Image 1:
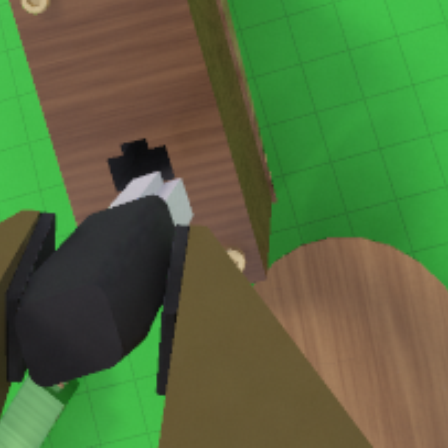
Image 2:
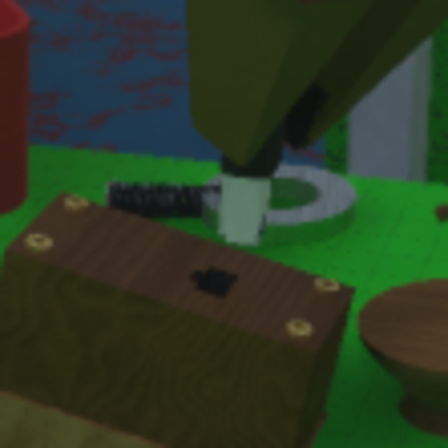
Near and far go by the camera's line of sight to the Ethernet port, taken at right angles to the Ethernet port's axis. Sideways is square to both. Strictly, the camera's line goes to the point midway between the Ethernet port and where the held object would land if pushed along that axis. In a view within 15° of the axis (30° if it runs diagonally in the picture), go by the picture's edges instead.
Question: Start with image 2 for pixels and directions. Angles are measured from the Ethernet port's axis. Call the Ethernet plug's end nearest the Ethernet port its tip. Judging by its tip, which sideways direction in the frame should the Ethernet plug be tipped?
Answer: Left
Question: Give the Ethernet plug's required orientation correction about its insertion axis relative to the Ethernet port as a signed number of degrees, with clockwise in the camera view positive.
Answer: 5°
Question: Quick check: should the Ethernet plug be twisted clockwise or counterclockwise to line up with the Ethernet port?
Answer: clockwise
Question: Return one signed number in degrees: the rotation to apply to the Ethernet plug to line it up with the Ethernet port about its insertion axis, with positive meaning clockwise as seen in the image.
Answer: 5
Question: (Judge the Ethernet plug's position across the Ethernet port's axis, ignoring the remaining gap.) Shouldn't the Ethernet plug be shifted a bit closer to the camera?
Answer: Yes
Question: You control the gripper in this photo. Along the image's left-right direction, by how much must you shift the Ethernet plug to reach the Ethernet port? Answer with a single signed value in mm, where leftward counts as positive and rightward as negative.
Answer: +4 mm
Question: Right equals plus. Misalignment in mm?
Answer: 4 mm
